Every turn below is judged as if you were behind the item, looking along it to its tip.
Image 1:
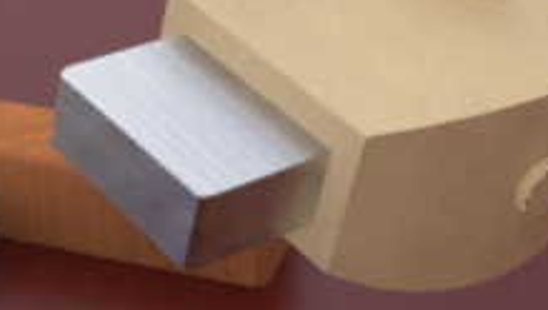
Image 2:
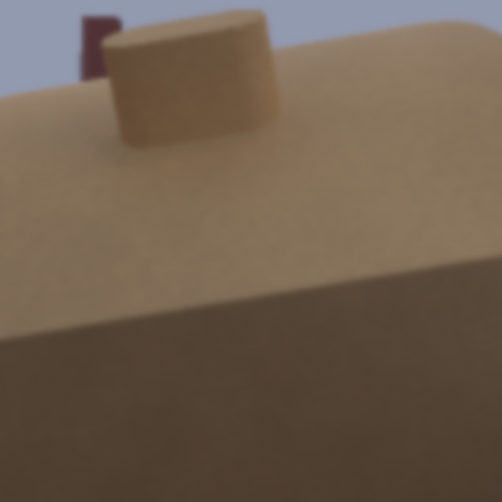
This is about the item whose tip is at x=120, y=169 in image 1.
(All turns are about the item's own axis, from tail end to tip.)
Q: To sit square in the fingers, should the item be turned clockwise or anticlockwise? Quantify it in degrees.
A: 12 degrees clockwise
